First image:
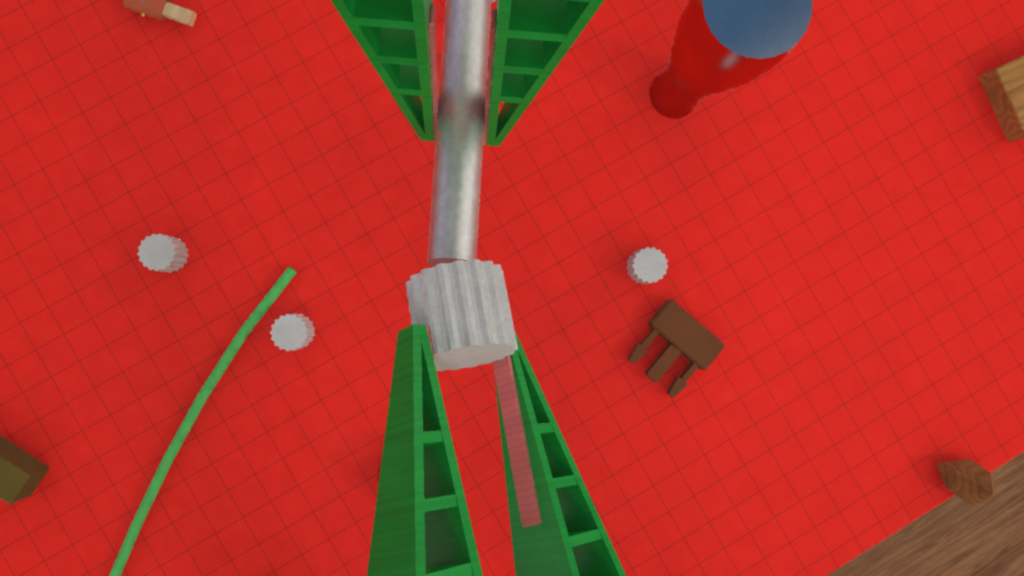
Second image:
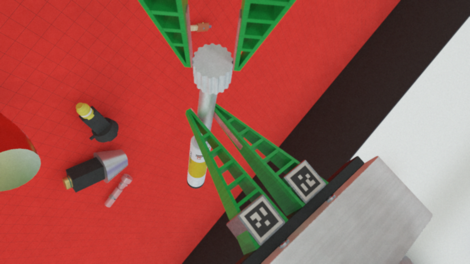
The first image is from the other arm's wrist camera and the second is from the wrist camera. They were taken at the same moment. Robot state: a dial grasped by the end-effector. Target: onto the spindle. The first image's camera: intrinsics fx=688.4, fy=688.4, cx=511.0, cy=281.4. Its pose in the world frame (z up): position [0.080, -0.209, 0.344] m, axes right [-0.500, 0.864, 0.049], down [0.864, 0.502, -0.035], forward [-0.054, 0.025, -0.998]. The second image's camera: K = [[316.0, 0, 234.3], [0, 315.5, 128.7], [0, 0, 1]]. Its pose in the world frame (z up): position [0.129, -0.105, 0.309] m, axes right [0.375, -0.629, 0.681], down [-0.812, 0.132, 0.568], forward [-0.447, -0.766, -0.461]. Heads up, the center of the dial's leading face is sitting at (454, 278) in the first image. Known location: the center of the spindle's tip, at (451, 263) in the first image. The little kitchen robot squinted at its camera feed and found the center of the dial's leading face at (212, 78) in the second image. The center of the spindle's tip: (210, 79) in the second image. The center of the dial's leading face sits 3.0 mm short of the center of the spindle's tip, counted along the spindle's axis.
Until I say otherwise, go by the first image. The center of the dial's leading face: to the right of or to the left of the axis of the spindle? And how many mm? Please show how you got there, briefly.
Leading end at (454, 278), spindle at (451, 263)
Gap along the axis ≈ 3.0 mm
Pushed straight on, it lands at (455, 261)
Its miss has a component of 3.9 px right
Scale that way ≈ 5.55 px/mm
Offset = 3.9 / 5.55 = 0.7 mm
Answer: right, 0.7 mm

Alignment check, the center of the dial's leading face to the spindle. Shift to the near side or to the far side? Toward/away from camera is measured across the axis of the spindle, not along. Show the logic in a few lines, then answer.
The first image: leading end at (454, 278), spindle at (451, 263)
The second image: leading end at (212, 78), spindle at (210, 79)
Let g be the gap along the axis, d the offset away from the first image's camera, and s the offset to the right in the first image
s ≈ 0.7 mm
In the first image it looks 2.5 mm out along the axis: 0.97 g + 0.22 d = 2.5
In the second image it looks 0.8 mm across the axis (right is positive): -0.69 d - 0.72 s = 0.8
Solving: g = 3.0 mm, d = -1.9 mm
Answer: far side

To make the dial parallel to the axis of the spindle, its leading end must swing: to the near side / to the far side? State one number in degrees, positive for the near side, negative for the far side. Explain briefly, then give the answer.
If it were straight, the dial would be seen about 78° from end-on
It's seen about 71° from end-on
Its back end leans 78 - 71 = 7° to the near side, so its leading end points to the far side
Answer: 7

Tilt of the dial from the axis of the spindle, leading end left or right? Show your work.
Leading end at (454, 278)
10 mm back along its center line: (463, 331)
If it were straight, that would be at (450, 333)
The difference has a component of 12.5 px right
At about 5.74 px/mm, that's 12.5 / 5.74 = 2.2 mm
Its back end leans asin(2.2 / 10) = 13° that way, so its leading end points left
Answer: left

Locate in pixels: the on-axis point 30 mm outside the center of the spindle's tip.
(440, 432)

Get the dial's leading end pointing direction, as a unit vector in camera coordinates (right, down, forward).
[-0.18, -0.93, 0.31]

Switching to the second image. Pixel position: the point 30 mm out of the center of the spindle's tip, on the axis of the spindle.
(218, 27)

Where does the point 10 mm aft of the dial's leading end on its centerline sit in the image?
(212, 66)

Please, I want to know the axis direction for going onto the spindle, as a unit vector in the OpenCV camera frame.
[-0.16, 0.56, 0.81]

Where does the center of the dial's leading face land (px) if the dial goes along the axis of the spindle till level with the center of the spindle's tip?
(211, 82)

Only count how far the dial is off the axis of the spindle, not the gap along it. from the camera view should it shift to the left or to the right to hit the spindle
to the left

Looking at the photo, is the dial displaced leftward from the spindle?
No
